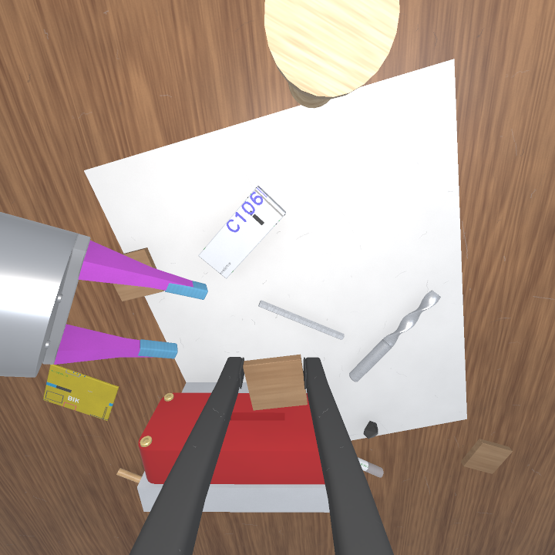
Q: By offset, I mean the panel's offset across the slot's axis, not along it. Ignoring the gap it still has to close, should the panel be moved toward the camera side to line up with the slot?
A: No

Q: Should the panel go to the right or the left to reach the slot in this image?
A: The left

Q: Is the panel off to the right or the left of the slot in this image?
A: The right

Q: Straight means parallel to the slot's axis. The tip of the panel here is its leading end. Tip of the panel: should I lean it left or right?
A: Left.
